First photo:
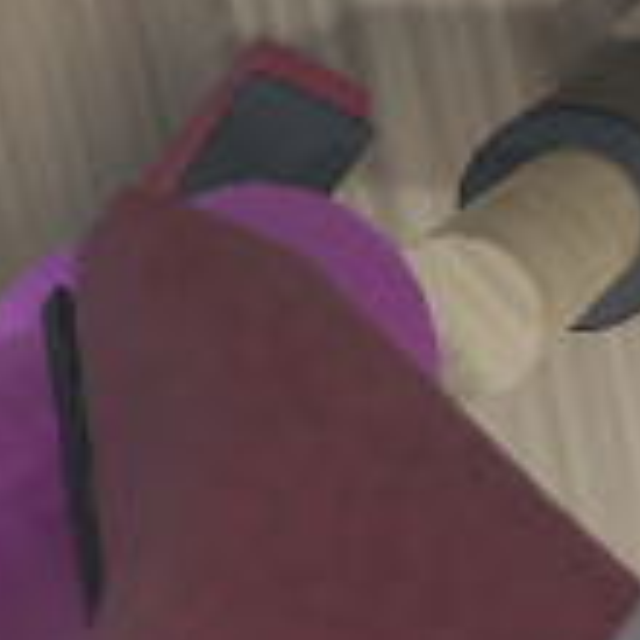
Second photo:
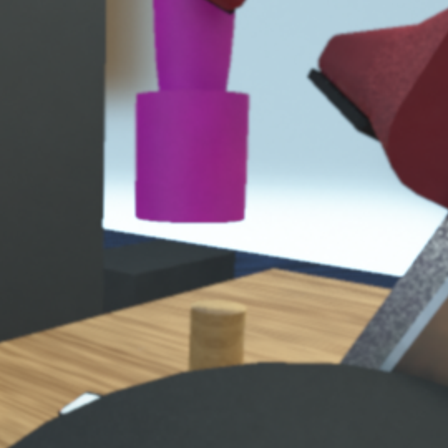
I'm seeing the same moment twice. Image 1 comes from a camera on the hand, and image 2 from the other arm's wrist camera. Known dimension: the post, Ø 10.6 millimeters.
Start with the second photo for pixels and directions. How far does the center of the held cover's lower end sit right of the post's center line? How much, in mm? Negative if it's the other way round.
-6.0

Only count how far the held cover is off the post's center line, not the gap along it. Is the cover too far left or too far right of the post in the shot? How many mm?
Left, 6.0 mm

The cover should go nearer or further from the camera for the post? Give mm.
Further, 4.0 mm.

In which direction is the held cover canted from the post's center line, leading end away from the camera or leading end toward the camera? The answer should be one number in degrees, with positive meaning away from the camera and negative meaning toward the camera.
-3

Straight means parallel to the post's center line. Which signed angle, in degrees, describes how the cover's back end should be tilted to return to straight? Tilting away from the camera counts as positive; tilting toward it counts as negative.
-3°

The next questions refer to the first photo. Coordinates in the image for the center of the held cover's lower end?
(264, 356)

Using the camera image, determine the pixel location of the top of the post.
(455, 320)

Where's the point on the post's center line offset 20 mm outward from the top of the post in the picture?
(375, 391)

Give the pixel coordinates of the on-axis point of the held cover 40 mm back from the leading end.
(30, 501)

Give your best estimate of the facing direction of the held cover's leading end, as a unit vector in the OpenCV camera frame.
[0.42, -0.16, 0.89]

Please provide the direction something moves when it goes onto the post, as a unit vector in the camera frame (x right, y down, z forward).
[0.44, -0.21, 0.87]

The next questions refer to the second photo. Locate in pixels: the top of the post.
(218, 306)

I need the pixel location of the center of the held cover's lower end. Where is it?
(189, 219)

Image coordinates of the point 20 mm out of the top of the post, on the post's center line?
(222, 202)

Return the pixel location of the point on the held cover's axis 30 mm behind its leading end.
(193, 48)

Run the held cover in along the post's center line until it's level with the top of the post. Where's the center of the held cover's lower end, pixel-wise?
(186, 311)

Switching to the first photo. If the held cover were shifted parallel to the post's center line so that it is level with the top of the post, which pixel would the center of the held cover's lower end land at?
(342, 299)

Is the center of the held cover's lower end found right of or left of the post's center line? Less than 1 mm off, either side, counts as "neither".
Left

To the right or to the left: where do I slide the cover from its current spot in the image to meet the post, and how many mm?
To the right, 7.2 mm
